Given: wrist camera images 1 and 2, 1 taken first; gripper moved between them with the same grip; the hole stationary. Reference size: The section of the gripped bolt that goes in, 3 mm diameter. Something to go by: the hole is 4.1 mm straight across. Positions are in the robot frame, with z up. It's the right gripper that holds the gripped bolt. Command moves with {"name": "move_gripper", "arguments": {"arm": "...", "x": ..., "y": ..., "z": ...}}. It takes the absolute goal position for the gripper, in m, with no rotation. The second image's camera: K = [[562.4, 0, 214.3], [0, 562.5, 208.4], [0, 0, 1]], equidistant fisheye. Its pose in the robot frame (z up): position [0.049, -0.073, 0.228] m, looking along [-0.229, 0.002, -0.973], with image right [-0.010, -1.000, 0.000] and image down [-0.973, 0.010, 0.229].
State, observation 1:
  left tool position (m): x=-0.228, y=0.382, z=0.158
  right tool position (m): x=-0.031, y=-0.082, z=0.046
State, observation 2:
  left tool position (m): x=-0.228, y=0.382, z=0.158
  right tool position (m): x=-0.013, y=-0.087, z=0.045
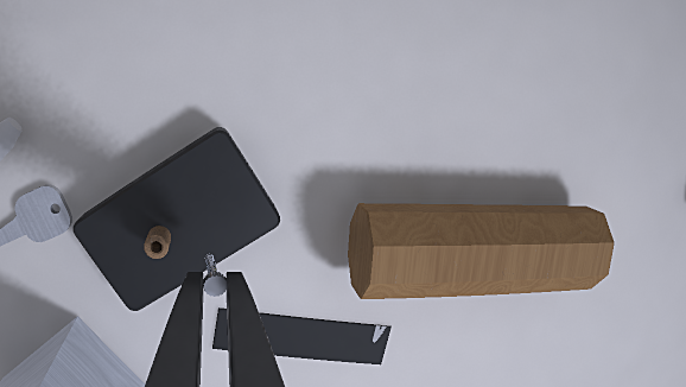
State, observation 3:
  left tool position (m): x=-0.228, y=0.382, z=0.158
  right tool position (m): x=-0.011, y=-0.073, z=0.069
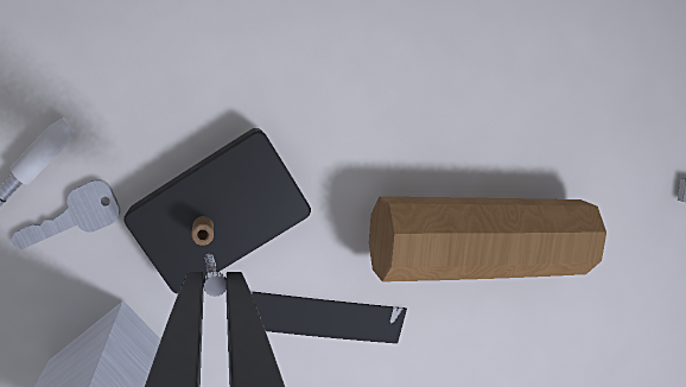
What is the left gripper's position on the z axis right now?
0.158 m
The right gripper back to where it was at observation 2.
{"name": "move_gripper", "arguments": {"arm": "right", "x": -0.013, "y": -0.087, "z": 0.045}}
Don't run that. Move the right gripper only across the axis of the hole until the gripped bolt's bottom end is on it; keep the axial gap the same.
{"name": "move_gripper", "arguments": {"arm": "right", "x": -0.011, "y": -0.070, "z": 0.069}}
